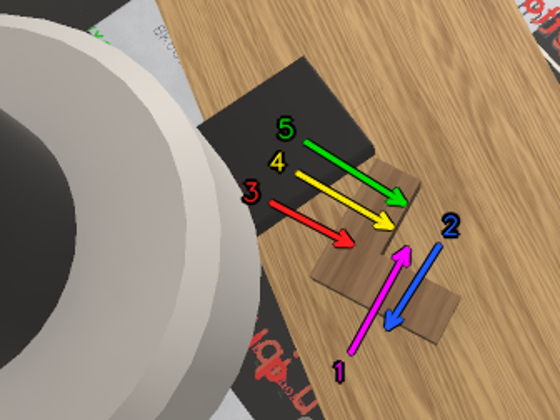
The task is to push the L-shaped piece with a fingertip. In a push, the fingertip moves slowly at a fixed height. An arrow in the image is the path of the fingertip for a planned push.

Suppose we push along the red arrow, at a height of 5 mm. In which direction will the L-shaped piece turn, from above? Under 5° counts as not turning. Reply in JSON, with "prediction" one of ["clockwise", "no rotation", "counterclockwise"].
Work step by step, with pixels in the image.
The push goes from (271, 203) to (351, 244).
In the image, it goes mostly right.
The center of mass is at (383, 257).
The push's line passes through the center of mass.
Pushing right, through the center of mass, slides it with almost no turn.
Answer: {"prediction": "no rotation"}
